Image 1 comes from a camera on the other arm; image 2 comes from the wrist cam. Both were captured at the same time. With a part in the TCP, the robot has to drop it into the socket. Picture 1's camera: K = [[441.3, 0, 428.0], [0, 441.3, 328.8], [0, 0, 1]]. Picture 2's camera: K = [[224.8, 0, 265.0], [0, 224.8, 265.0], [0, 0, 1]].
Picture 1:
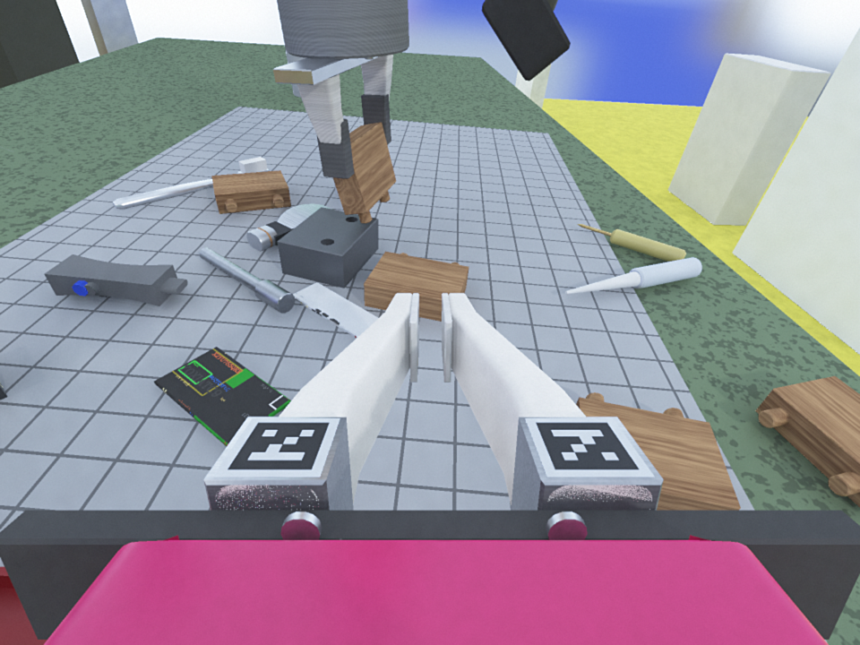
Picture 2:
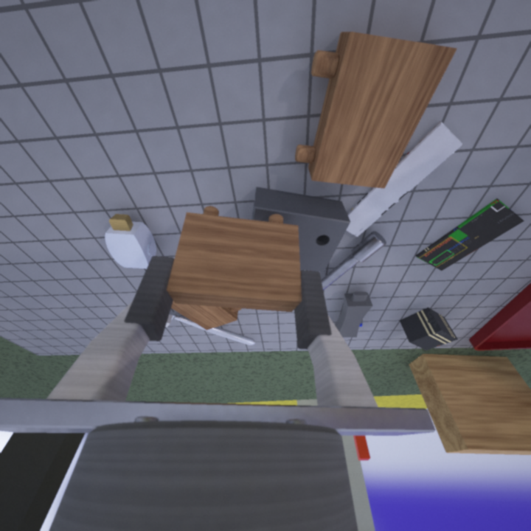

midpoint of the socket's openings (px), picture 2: (295, 236)
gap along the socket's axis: 2.8 mm
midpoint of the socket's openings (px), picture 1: (340, 230)

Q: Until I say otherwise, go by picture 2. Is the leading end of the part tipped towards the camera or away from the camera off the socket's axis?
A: towards

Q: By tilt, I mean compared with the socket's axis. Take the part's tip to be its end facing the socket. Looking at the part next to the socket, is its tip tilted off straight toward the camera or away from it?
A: Its tip is tilted off toward the camera.

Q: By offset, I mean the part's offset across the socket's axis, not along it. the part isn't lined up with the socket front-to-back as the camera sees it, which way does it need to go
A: back, away from the camera

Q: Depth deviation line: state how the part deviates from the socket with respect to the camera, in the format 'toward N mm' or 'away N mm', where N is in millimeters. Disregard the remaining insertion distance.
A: toward 17.3 mm
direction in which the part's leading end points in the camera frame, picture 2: [0.03, -0.88, 0.47]
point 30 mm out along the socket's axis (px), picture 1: (337, 183)

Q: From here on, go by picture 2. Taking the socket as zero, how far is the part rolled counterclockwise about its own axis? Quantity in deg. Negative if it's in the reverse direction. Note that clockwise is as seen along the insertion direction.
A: 1

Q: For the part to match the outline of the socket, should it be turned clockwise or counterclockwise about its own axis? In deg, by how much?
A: 1° clockwise
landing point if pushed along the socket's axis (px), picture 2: (244, 211)

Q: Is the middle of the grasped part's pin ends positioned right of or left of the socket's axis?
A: left

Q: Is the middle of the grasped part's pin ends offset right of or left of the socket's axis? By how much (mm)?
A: 28.3 mm left
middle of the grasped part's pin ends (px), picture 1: (376, 210)
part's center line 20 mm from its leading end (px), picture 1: (367, 181)
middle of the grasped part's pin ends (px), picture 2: (244, 214)
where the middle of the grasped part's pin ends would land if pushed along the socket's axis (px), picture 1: (376, 214)
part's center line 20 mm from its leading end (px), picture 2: (241, 246)
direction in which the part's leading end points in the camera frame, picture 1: [0.21, 0.79, 0.57]
